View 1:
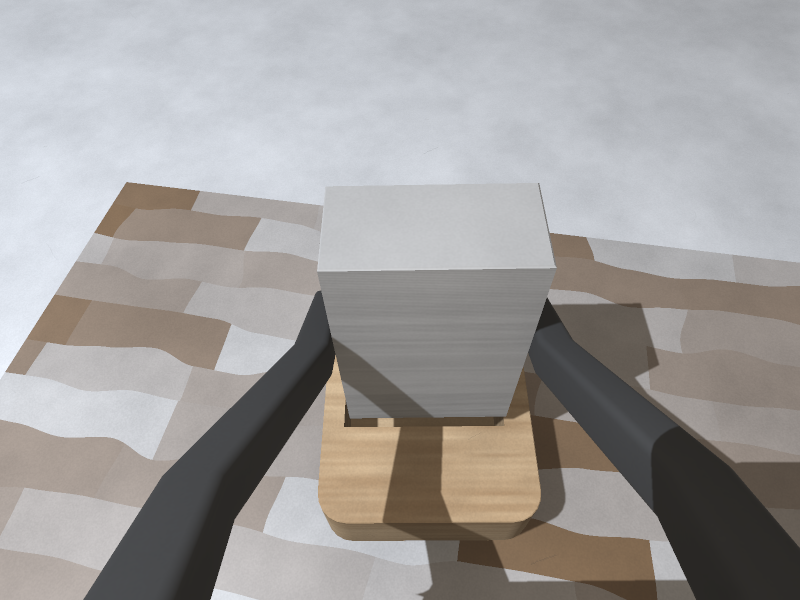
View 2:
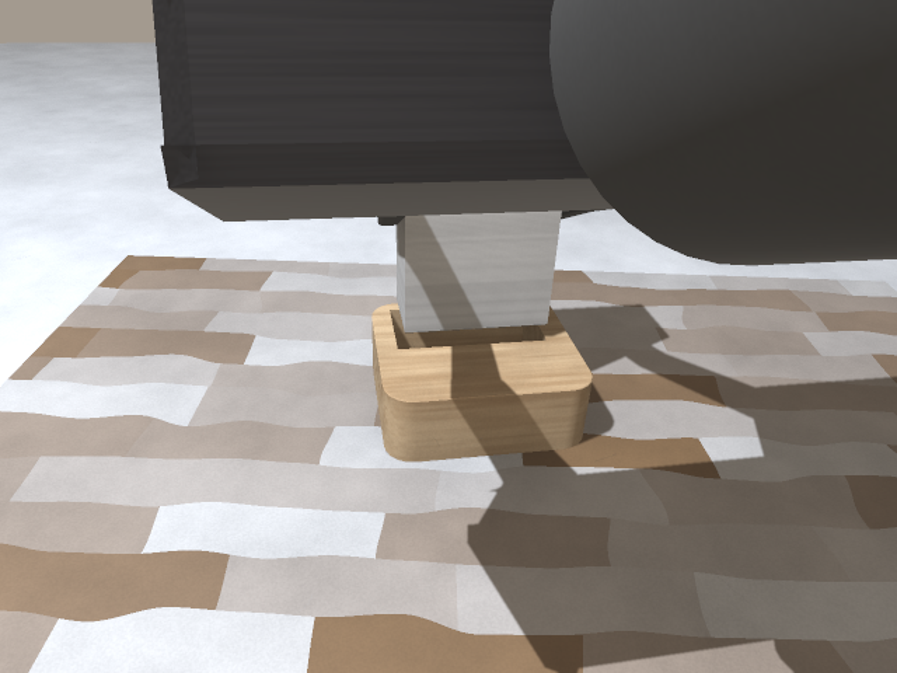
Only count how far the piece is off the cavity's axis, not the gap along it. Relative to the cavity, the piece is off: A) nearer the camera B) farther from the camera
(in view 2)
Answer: A
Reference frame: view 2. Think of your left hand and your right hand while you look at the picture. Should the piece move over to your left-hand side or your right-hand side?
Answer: It should move over to the left-hand side.
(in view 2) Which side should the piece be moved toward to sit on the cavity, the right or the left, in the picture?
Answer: left
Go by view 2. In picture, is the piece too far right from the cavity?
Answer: Yes
